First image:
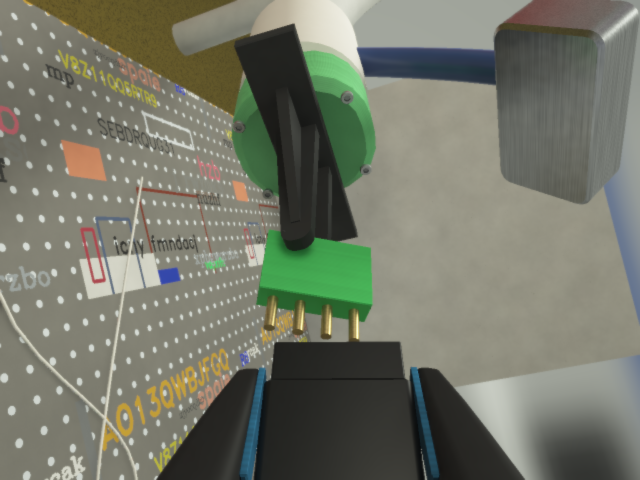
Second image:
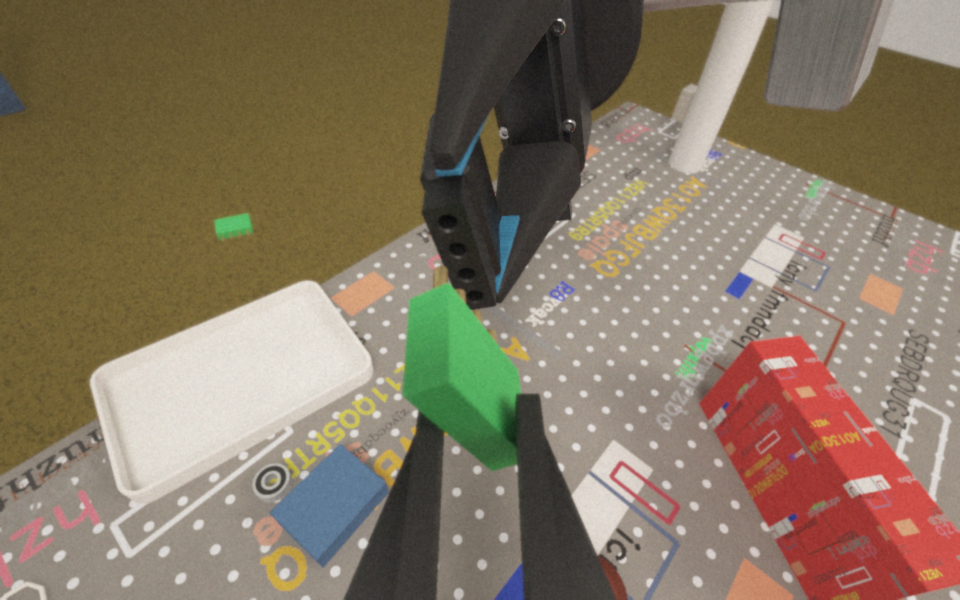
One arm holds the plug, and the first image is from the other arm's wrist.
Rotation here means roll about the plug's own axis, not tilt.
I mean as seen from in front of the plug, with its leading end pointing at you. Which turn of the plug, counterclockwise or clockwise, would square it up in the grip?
Counterclockwise
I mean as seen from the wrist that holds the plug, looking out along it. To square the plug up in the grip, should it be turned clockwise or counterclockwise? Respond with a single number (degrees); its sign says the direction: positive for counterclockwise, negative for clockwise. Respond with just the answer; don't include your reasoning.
-28
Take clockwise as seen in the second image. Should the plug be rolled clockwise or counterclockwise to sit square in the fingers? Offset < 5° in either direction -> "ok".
Clockwise
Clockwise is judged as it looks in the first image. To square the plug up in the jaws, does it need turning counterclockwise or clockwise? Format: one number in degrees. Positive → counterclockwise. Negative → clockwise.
+28
